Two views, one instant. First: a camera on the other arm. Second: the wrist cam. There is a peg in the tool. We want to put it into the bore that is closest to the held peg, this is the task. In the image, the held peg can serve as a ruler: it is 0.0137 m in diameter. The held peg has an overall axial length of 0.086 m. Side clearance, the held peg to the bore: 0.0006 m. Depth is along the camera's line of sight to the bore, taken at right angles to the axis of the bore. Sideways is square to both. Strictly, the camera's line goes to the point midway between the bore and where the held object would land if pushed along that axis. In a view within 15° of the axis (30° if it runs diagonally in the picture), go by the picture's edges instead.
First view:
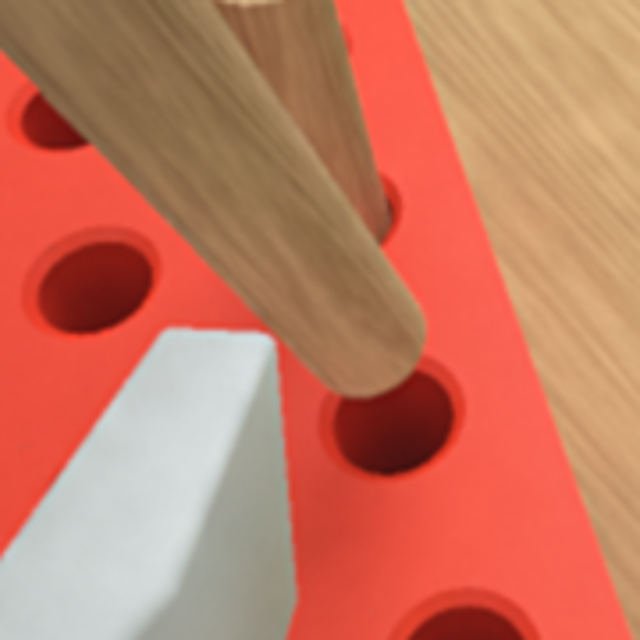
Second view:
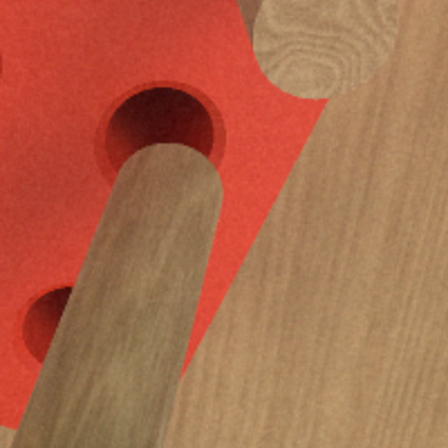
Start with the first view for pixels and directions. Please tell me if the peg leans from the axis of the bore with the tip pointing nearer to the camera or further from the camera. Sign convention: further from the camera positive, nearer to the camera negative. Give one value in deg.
+4
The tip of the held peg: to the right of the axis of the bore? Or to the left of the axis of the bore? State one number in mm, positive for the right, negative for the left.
0
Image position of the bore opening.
[391, 414]
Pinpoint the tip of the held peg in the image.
[367, 339]
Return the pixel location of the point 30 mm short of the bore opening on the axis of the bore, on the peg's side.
[348, 277]
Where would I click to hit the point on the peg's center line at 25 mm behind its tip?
[282, 234]
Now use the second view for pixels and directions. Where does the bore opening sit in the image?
[159, 143]
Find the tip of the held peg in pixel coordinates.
[168, 193]
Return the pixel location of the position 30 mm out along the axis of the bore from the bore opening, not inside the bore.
[174, 242]
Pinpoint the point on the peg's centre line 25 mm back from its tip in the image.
[138, 287]
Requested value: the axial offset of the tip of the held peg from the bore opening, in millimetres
17
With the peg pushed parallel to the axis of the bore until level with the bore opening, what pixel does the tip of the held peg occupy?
[160, 141]
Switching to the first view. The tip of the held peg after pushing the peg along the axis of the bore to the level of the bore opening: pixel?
[390, 411]
